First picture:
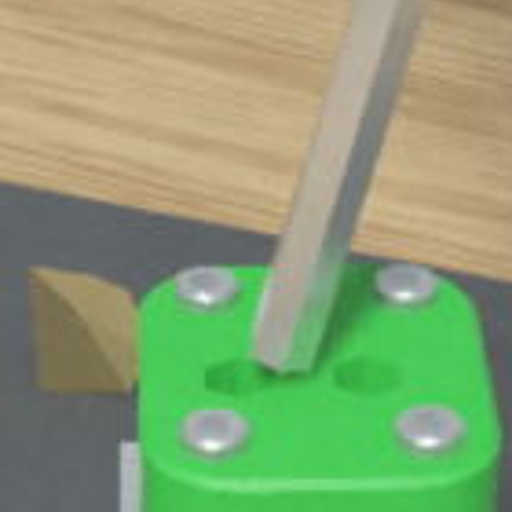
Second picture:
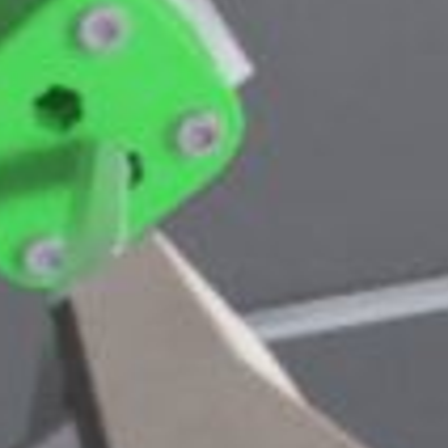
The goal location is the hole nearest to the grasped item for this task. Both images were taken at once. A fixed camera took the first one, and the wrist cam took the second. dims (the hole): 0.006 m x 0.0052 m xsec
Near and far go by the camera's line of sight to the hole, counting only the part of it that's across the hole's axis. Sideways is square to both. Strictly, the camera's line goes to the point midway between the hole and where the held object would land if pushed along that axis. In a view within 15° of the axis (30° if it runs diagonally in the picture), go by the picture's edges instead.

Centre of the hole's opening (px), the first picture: [238, 377]
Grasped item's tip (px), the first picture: [278, 358]
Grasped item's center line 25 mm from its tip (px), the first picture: [370, 63]
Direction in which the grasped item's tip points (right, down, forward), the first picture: [-0.27, 0.79, 0.55]
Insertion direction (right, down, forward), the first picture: [-0.02, 0.81, 0.59]
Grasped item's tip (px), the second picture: [104, 158]
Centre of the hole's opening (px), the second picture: [118, 171]
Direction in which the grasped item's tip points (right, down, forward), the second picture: [0.17, -0.27, 0.95]
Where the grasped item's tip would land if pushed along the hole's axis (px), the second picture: [101, 151]
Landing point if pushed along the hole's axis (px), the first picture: [278, 378]

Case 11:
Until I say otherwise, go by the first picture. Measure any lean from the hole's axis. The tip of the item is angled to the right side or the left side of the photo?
It is angled to the left side.

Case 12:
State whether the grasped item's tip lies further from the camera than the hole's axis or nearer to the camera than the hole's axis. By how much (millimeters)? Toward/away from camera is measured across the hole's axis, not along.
Nearer, 0.1 mm

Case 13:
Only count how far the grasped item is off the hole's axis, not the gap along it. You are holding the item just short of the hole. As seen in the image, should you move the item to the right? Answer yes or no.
No

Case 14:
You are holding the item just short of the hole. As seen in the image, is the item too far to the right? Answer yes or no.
Yes

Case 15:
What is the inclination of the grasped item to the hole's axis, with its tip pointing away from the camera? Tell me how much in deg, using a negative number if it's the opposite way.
-1

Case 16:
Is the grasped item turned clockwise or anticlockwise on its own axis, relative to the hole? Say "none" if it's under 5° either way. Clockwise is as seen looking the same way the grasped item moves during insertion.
none

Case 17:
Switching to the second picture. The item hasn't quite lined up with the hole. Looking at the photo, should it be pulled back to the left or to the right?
It should be pulled back to the right.

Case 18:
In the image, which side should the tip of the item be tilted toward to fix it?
Left
